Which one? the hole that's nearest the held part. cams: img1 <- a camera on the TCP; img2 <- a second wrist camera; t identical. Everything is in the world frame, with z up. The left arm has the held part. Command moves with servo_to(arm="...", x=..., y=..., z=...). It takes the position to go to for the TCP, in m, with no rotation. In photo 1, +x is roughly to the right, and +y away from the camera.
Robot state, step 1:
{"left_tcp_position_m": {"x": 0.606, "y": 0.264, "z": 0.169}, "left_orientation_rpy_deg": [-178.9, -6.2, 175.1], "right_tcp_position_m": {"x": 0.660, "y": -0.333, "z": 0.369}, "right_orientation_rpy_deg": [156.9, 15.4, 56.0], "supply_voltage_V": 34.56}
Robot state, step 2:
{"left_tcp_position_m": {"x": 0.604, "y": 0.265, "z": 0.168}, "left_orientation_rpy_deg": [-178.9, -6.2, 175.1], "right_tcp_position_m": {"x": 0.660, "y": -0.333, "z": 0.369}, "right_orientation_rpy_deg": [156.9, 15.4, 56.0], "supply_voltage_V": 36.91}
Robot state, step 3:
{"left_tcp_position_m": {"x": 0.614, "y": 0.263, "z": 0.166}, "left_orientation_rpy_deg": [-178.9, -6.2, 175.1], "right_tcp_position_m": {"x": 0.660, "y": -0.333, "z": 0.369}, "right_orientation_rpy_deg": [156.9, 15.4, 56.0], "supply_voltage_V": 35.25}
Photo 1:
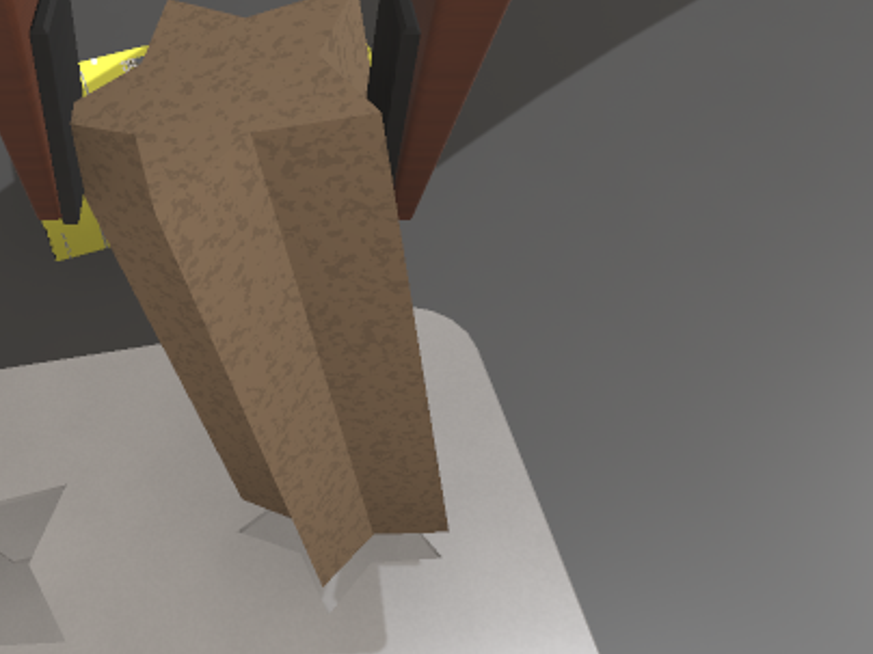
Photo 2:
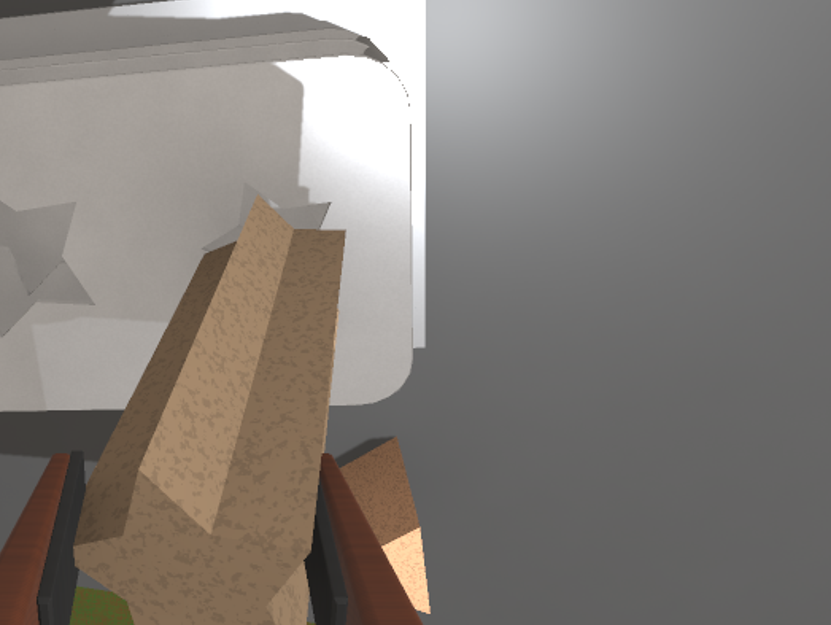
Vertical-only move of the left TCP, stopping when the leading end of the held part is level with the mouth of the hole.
servo_to(arm="left", x=0.614, y=0.263, z=0.156)

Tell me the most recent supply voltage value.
35.25 V

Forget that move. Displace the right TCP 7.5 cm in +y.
servo_to(arm="right", x=0.660, y=-0.258, z=0.369)
